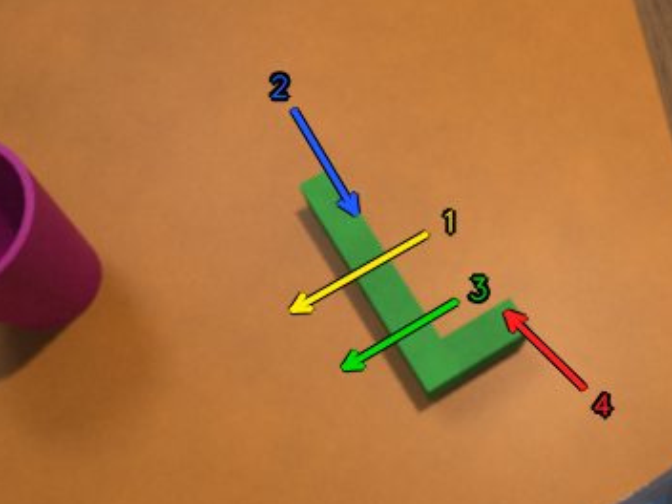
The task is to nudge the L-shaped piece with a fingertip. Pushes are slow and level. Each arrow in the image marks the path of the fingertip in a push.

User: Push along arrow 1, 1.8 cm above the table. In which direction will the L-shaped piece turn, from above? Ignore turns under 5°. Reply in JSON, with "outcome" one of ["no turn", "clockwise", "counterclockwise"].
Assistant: {"outcome": "counterclockwise"}
